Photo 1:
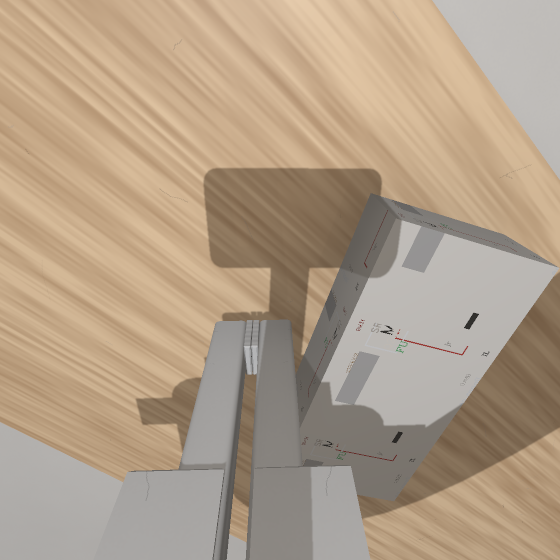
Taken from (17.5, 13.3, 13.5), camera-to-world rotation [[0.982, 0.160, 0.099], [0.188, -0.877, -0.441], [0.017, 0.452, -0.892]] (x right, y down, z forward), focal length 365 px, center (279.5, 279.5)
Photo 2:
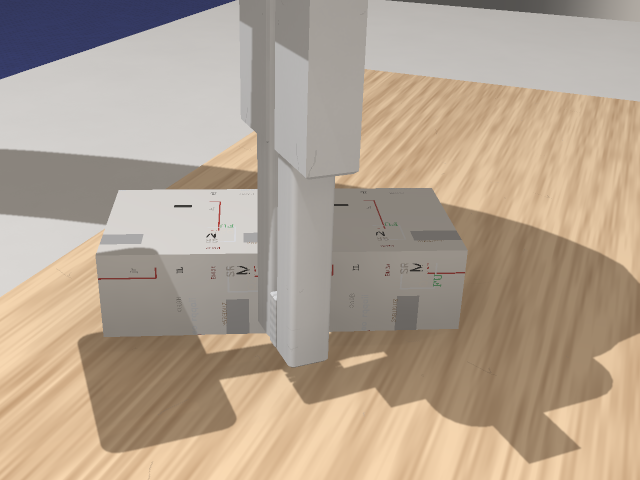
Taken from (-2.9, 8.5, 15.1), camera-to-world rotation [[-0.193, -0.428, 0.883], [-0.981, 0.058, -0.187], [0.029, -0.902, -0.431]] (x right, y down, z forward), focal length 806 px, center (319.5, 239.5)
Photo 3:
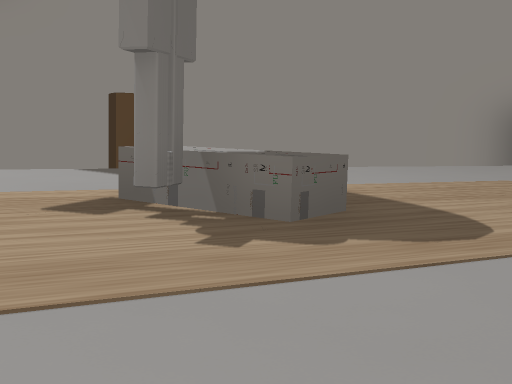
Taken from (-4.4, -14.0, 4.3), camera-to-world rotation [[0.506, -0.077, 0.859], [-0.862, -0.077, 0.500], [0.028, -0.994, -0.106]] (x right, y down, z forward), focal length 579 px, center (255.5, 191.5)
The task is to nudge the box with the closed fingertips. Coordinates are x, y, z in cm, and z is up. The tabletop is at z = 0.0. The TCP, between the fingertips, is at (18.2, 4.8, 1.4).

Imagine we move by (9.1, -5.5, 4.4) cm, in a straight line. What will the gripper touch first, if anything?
The box

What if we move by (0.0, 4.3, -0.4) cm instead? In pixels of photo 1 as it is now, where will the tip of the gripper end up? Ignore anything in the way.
(273, 229)
